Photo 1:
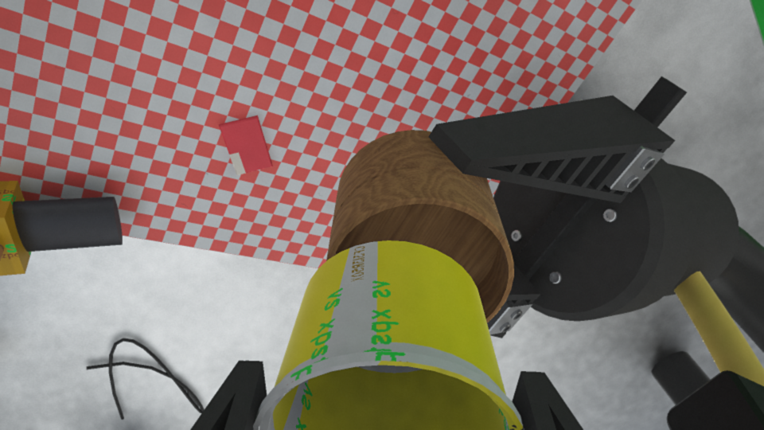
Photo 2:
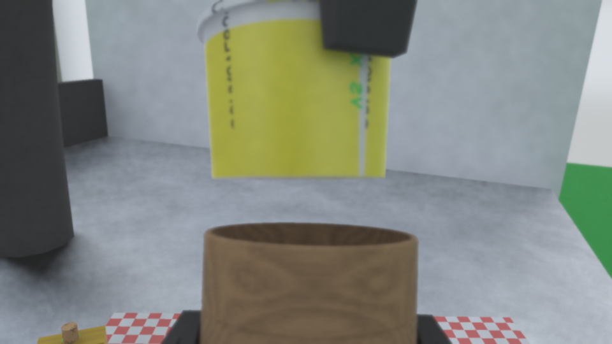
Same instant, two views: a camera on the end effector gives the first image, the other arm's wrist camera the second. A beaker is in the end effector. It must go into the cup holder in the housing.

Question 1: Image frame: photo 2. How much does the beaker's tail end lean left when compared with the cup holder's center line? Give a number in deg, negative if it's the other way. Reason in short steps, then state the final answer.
Leading end at (298,178)
30 mm back along its center line: (298,59)
If it were straight, that would be at (302,59)
The difference has a component of 4.1 px left
At about 3.97 px/mm, that's 4.1 / 3.97 = 1.0 mm
Its tail end leans asin(1.0 / 30) = 2° that way, so its leading end points right
So: 2
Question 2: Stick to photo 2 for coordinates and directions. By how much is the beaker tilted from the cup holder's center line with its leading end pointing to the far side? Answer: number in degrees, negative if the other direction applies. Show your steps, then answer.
Leading end at (298,178)
30 mm back along its center line: (298,59)
If it were straight, that would be at (302,59)
The difference has a component of 0.3 px to the far side
At about 1.14 px/mm, that's 0.3 / 1.14 = 0.3 mm
Its tail end leans asin(0.3 / 30) = 1° that way, so its leading end points to the near side
So: -1
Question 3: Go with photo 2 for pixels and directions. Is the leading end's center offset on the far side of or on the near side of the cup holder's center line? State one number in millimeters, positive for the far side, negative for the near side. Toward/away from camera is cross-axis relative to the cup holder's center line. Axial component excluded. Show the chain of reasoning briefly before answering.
Photo 2: leading end at (298,178), cup holder at (310,231)
Photo 1: leading end at (391,312), cup holder at (419,280)
Let g be the gap along the axis, d the offset away from photo 2's camera, and s the offset to the right in photo 2
s ≈ -3.3 mm
In photo 2 it looks 13.2 mm out along the axis: 0.99 g + 0.11 d = 13.2
In photo 1 it looks -7.1 mm across the axis (right is positive): -0.82 d + 0.57 s = -7.1
Solving: g = 12.6 mm, d = 6.4 mm
So: 6.4
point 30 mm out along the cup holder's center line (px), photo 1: (426,369)
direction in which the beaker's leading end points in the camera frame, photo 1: [0.03, -0.55, 0.84]
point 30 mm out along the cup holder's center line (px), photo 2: (314,104)
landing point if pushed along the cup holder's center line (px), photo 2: (297,228)
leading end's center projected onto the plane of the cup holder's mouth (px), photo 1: (391,279)
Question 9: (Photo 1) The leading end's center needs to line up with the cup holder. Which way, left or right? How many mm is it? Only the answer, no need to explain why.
right, 7.1 mm
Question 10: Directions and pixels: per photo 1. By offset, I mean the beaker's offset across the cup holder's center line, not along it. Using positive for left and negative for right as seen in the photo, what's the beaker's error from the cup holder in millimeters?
+7.1 mm
